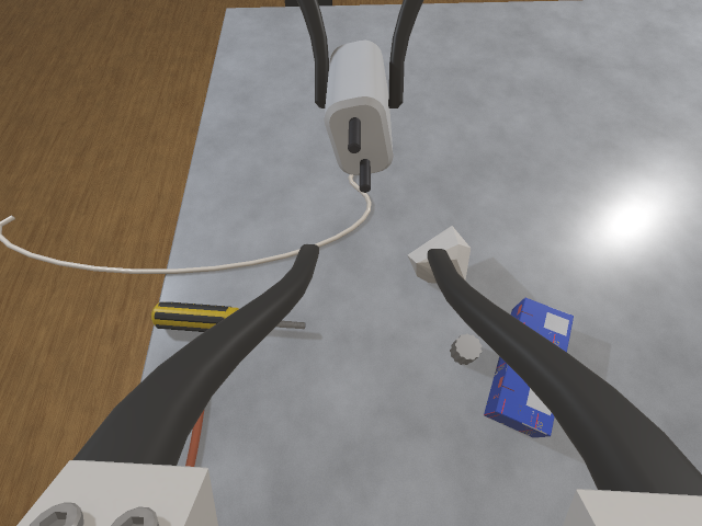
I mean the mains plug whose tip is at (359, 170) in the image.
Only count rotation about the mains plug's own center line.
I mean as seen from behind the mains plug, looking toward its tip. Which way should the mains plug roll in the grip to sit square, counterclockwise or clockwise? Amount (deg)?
Counterclockwise, 12.8°
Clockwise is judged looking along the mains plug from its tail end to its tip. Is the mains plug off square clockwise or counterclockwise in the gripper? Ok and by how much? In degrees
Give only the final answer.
Clockwise, 12.8°
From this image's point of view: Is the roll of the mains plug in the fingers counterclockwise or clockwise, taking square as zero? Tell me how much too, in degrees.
Counterclockwise, 12.8°
